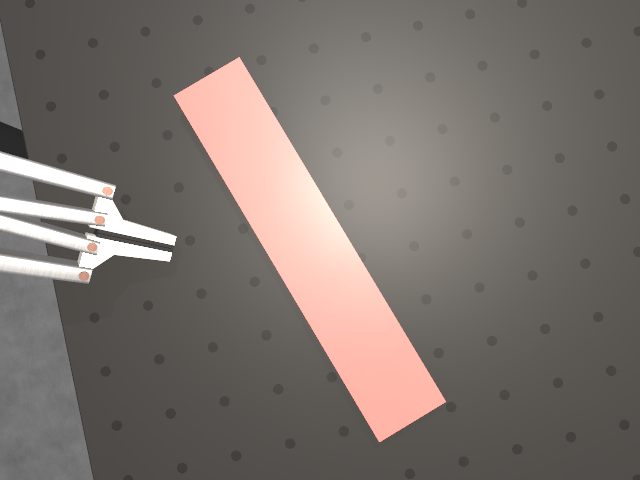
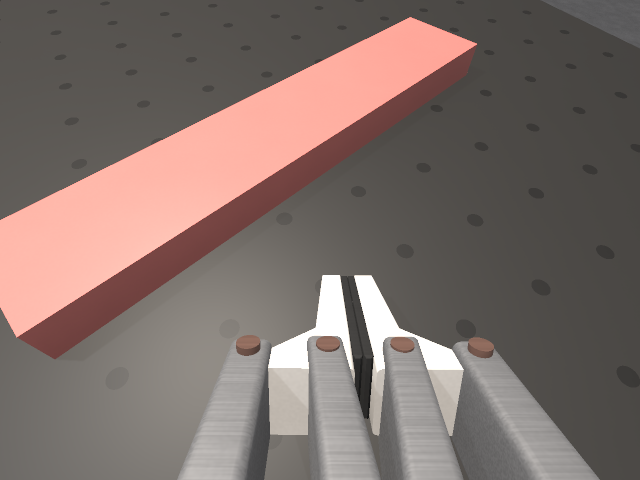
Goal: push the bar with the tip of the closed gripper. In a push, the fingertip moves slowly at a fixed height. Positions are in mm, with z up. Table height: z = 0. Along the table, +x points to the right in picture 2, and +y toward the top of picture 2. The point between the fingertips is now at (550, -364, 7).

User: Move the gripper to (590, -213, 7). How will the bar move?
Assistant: It slides, and turns counterclockwise by about 15° (seen from above).

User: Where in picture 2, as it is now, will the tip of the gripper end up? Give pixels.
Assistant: (407, 53)

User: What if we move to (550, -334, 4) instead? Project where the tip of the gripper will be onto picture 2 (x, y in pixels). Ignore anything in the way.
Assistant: (341, 229)

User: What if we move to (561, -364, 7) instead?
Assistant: (383, 299)

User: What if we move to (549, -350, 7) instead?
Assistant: (340, 260)
